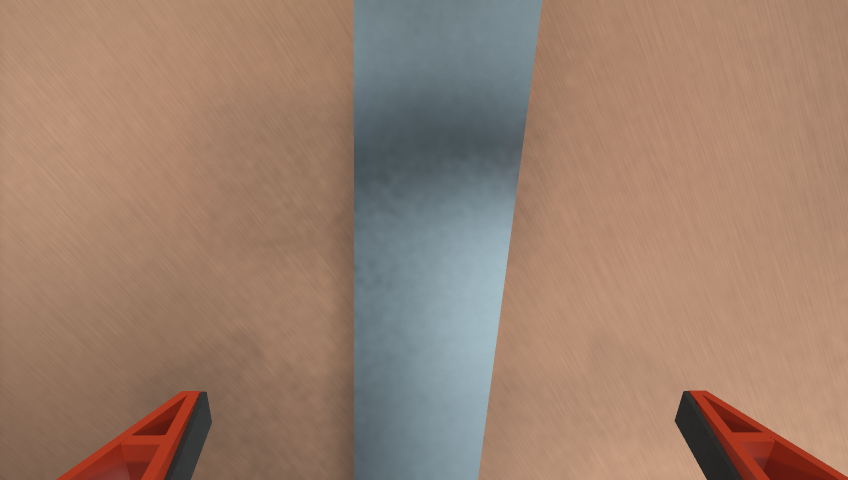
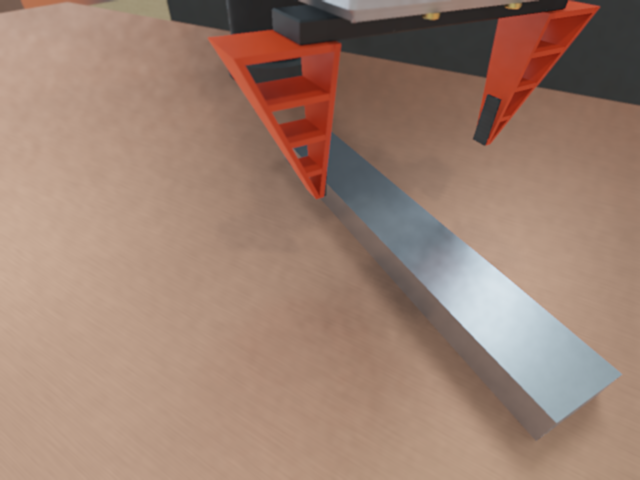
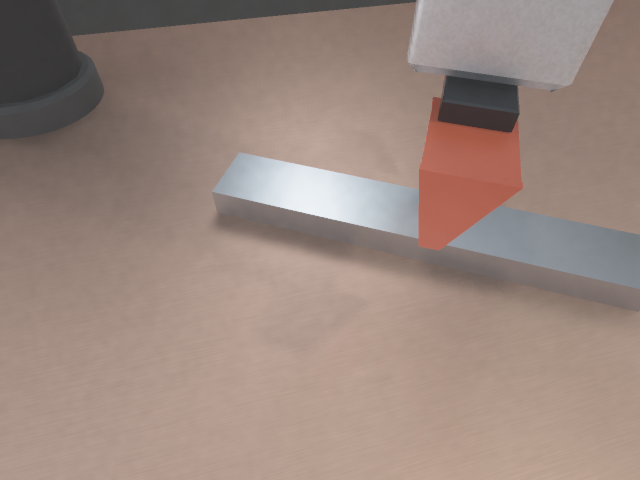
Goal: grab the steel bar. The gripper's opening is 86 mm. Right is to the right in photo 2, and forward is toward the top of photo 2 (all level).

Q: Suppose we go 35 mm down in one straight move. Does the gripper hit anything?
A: No
